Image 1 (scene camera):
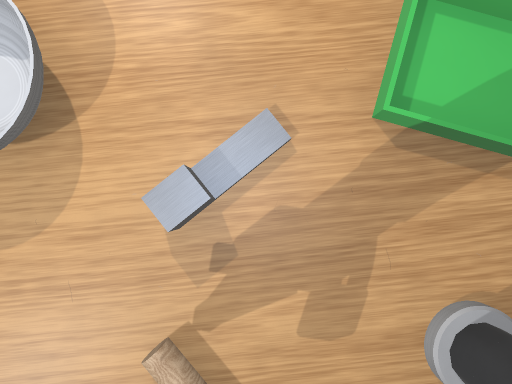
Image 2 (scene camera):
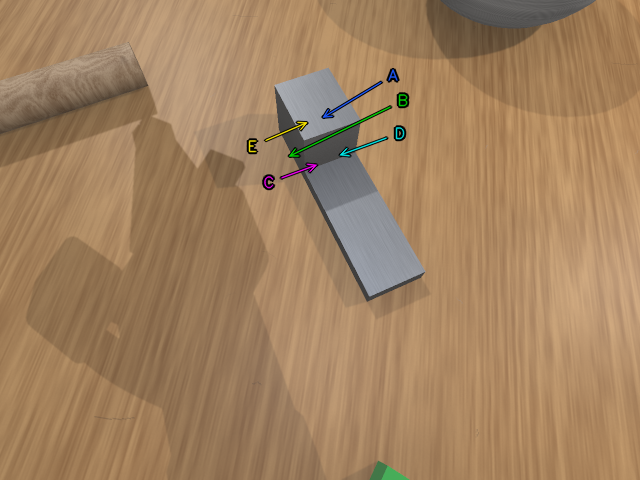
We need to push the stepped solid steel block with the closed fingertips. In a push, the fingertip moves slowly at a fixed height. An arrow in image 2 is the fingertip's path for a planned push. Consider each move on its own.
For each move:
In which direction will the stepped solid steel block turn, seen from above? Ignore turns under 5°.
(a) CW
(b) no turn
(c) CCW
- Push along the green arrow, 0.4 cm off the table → c
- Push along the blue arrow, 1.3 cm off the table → c
